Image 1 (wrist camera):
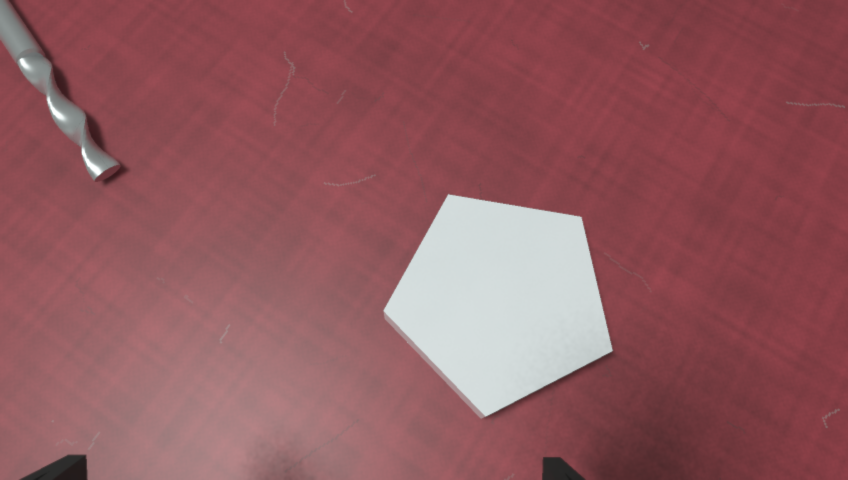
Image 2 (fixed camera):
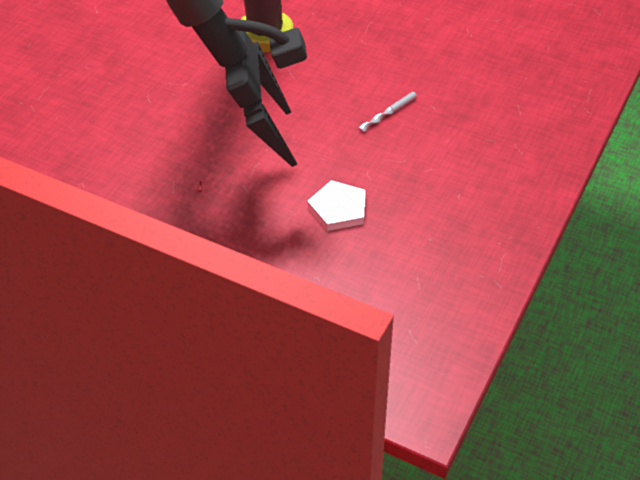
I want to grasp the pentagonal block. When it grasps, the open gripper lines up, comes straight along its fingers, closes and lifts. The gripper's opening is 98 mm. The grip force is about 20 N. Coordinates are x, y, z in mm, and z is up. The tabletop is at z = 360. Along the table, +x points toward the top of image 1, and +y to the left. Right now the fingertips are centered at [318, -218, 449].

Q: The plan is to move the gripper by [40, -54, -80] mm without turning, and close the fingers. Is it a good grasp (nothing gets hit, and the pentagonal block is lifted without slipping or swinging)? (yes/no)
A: yes
